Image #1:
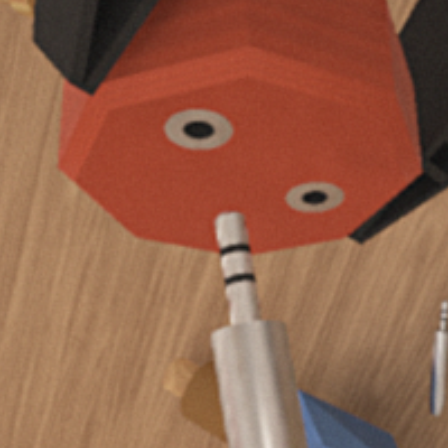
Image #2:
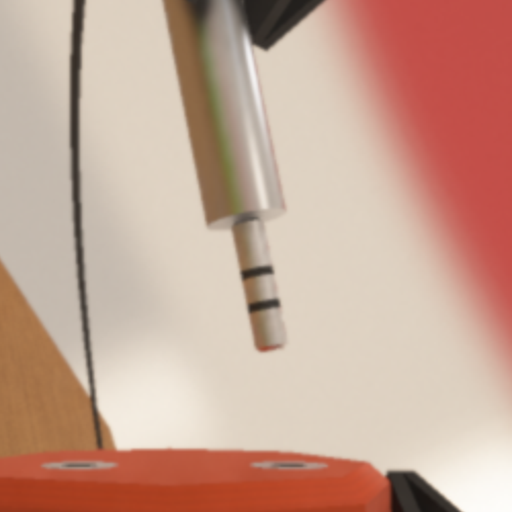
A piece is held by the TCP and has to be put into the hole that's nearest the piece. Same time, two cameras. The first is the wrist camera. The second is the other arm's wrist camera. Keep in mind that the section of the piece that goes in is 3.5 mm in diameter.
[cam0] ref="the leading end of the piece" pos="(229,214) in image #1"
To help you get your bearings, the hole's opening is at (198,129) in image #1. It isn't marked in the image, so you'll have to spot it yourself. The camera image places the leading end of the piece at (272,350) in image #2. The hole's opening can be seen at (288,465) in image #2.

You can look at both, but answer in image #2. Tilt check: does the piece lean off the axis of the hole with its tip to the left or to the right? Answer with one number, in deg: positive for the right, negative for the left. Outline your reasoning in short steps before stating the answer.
Tip at (272,350)
30 mm back along its center line: (217,75)
If it were straight, that would be at (268,72)
The difference has a component of 51.0 px to the left
At about 9.35 px/mm, that's 51.0 / 9.35 = 5.5 mm
Its tail end leans asin(5.5 / 30) = 11° that way, so its tip points to the right
Answer: +11

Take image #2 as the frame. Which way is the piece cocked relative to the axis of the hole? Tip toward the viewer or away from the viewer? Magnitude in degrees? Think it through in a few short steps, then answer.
If it were straight, the piece would be seen about 93° from end-on
It's seen about 91° from end-on
Its tail end leans 93 - 91 = 2° toward the viewer, so its tip points away from the viewer
Answer: 2 deg away

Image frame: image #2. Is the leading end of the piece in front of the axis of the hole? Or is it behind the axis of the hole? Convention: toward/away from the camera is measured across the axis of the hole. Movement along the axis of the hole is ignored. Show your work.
Image #2: tip at (272,350), hole at (288,465)
Image #1: tip at (229,214), hole at (198,129)
Let g be the gap along the axis, d the offset away from image #2's camera, and s the offset to the right in image #2
s ≈ -1.5 mm
In image #2 it looks 11.7 mm out along the axis: 1.0 g + 0.09 d = 11.7
In image #1 it looks 3.5 mm across the axis (right is positive): -0.78 d - 0.62 s = 3.5
Solving: g = 12.0 mm, d = -3.3 mm
Answer: In front

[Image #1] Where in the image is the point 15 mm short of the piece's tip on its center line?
(250,339)

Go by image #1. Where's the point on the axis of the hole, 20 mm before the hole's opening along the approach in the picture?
(198,280)

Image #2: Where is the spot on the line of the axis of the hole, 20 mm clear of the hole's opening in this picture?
(285,279)

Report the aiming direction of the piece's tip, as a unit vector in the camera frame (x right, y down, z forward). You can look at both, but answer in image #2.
[0.19, 0.98, -0.08]

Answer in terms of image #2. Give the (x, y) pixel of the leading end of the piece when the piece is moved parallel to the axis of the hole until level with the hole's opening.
(274,468)

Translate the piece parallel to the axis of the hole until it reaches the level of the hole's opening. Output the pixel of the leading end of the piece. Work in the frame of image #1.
(228,126)
